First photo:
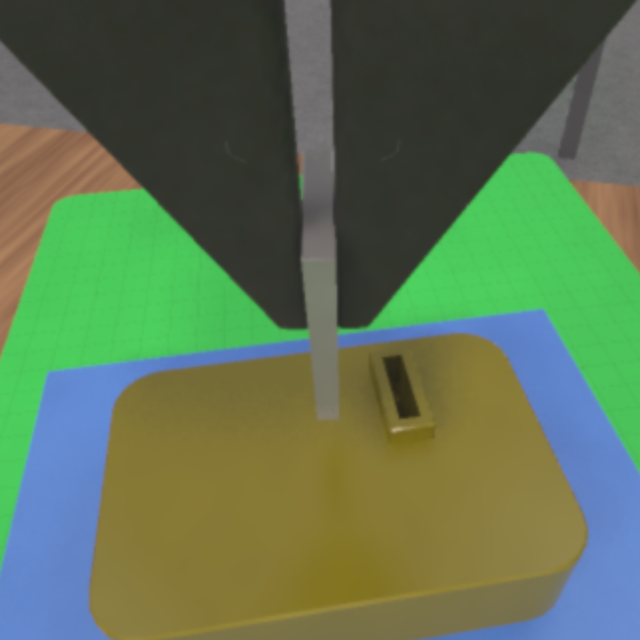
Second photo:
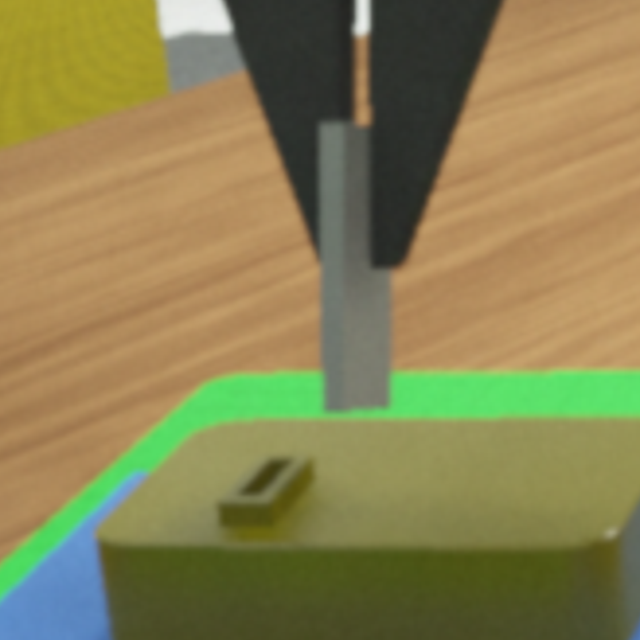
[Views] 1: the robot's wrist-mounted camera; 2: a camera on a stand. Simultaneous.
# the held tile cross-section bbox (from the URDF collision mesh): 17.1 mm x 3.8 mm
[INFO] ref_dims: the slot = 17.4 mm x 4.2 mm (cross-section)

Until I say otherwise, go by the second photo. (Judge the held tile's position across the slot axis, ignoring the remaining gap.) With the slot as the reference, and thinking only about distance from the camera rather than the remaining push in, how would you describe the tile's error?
Closer to the camera than the target
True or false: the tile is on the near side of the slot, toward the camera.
True
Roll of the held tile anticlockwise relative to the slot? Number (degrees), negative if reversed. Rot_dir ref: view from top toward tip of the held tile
-8
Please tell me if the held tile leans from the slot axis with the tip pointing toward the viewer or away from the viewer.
toward
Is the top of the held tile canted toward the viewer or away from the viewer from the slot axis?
away
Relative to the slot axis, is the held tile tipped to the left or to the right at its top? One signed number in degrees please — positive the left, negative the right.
-6
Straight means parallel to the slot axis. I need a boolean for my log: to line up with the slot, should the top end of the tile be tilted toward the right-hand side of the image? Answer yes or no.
no
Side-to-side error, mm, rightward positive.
15.2 mm
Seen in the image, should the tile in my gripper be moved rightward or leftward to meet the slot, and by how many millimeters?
Leftward, 15.2 mm
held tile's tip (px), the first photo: [327, 377]
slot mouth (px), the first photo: [400, 385]
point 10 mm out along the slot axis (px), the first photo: [402, 347]
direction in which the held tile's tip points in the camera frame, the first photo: [-0.01, 0.42, 0.91]
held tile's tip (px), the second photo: [356, 411]
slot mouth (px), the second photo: [265, 476]
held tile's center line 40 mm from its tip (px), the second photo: [356, 142]
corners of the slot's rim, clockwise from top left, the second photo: [270, 458], [295, 458], [260, 496], [234, 496]
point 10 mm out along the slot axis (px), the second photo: [258, 415]
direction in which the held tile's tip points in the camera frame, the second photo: [0.01, 0.98, 0.21]
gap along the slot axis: 9.2 mm
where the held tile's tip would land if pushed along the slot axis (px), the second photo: [362, 467]
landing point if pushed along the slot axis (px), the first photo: [330, 410]
